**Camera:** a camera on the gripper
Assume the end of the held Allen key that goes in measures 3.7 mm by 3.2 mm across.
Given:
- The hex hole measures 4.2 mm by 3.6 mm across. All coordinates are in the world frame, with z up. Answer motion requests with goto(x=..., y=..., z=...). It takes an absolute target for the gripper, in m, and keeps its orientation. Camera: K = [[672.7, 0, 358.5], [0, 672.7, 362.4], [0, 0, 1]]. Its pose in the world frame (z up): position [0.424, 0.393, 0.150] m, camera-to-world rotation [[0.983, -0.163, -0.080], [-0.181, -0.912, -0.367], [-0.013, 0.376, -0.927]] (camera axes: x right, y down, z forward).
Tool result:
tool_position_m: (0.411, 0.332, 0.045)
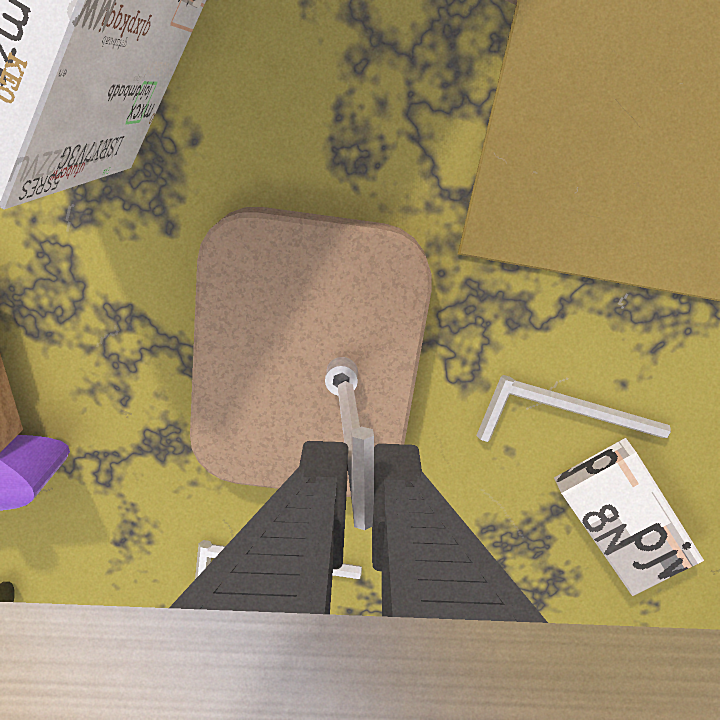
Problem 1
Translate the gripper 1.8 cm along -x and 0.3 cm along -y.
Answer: goto(x=0.393, y=0.329, z=0.045)

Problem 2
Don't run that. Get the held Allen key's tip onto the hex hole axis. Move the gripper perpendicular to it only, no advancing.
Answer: goto(x=0.410, y=0.332, z=0.045)
